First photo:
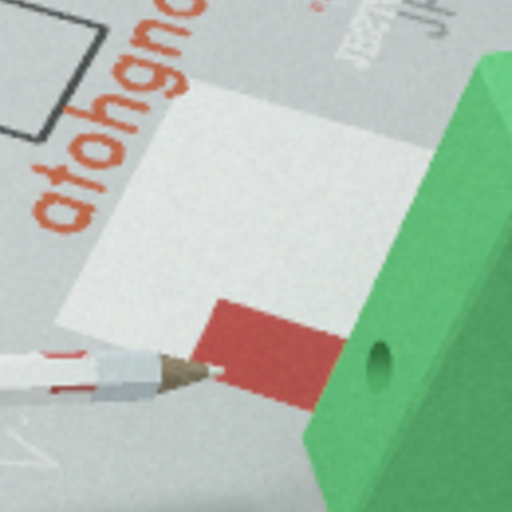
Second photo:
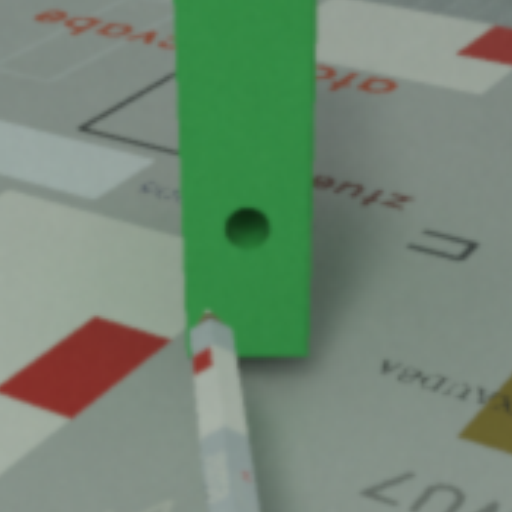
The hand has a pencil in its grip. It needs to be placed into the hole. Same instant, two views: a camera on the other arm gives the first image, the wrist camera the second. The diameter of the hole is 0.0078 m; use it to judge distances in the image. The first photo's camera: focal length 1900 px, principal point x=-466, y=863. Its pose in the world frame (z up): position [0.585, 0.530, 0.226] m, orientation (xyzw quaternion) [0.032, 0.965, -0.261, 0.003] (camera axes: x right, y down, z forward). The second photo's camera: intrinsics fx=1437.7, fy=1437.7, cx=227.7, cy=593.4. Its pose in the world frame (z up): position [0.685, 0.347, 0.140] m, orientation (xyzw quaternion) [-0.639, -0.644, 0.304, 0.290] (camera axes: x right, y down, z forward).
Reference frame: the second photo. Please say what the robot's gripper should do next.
Swing the pencil's back end 4° left and 6° away from the camera, pivoting on its leading end. Shift the pencil 6.1 mm right and 5.5 mm toward the camera. Then push it straight in.
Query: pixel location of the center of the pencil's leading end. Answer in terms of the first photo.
x=222, y=371
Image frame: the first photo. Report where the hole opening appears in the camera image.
x=378, y=368
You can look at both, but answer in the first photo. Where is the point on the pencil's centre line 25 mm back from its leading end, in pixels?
x=56, y=378
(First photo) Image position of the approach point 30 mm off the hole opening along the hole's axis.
x=163, y=382
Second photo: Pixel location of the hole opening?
x=247, y=228
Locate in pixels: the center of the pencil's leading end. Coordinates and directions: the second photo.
x=207, y=312
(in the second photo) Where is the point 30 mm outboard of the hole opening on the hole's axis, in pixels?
x=246, y=318
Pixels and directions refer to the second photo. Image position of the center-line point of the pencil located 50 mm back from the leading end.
x=226, y=463
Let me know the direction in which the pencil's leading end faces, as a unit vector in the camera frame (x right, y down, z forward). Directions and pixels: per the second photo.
[-0.06, -0.56, 0.83]
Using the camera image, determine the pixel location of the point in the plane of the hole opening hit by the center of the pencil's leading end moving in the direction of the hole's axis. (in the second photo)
x=210, y=257
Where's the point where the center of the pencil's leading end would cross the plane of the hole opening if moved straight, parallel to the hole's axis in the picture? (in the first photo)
x=352, y=363
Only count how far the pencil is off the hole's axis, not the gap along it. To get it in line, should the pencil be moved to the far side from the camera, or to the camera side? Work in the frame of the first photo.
To the camera side, 8.2 mm.
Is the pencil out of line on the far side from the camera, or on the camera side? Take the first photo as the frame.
On the far side from the camera, 8.2 mm.
